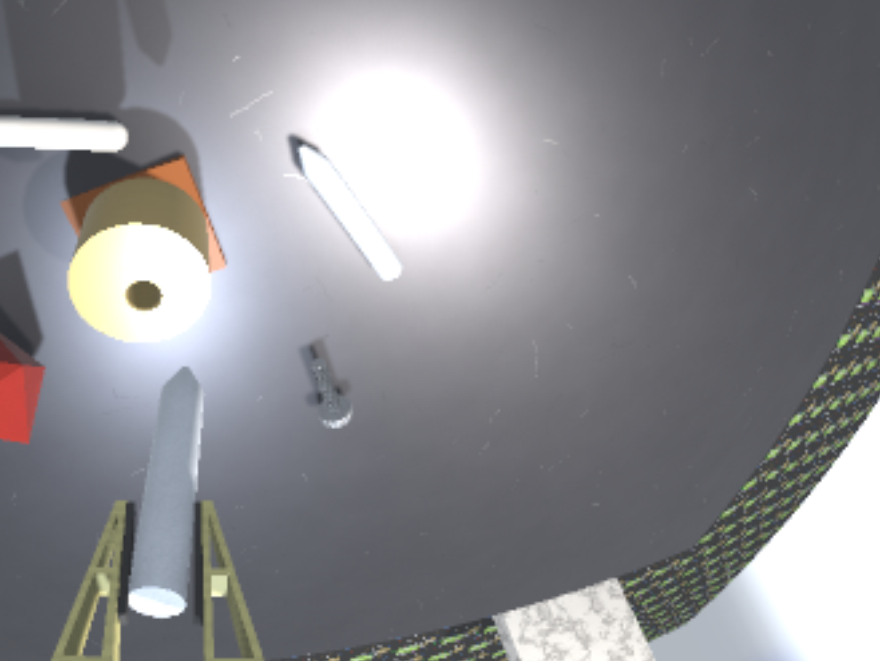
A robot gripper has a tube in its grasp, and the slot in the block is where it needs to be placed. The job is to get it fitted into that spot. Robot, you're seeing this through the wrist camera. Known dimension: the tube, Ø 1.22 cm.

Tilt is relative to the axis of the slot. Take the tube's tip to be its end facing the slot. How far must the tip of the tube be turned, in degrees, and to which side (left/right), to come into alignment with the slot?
5 degrees, left
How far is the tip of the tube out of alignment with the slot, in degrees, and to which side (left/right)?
5 degrees, right
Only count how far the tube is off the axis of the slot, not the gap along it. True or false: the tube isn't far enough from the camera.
True
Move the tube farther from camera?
Yes
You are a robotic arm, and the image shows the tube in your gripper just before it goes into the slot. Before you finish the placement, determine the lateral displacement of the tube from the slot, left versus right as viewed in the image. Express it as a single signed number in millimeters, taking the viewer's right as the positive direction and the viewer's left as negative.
+15.2 mm
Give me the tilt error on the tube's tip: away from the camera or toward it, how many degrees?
Away from the camera, 5°
